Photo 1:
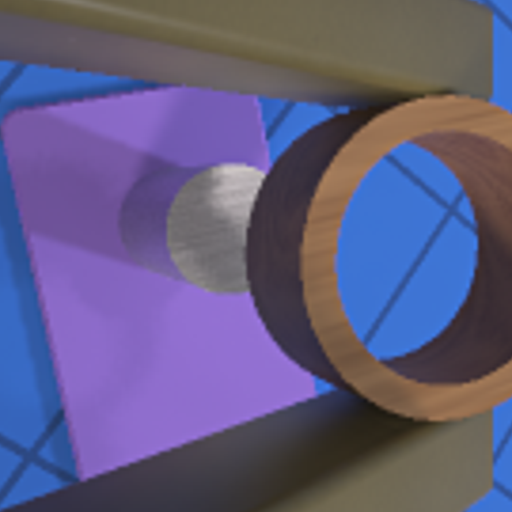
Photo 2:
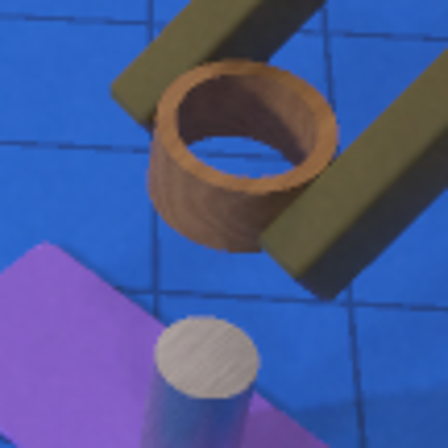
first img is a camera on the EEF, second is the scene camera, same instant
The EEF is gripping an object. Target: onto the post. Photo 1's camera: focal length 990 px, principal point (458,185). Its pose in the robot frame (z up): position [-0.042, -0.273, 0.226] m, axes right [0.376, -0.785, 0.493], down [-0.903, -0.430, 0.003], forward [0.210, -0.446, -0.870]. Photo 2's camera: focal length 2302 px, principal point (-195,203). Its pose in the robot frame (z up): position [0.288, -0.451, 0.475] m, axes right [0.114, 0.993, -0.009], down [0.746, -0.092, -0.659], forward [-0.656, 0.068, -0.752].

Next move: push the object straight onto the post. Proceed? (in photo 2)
Yes. It's lined up and straight, so guide it straight on.
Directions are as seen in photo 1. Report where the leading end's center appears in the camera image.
(381,248)
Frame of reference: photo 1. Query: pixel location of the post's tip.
(232,229)
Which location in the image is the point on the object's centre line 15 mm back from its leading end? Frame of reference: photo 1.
(435,255)
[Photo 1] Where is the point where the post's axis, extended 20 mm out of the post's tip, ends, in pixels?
(267,234)
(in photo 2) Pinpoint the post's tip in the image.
(206,357)
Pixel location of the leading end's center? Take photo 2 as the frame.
(234,187)
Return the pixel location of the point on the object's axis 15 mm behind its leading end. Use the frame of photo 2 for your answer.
(244,139)
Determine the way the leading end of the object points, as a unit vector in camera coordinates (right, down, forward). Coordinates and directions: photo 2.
[0.01, 0.66, 0.75]
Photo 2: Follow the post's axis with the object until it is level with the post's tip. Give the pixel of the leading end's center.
(200,360)
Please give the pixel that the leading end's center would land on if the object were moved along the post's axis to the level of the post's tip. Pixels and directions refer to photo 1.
(242,229)
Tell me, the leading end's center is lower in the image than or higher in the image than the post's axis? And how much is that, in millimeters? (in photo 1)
0 mm
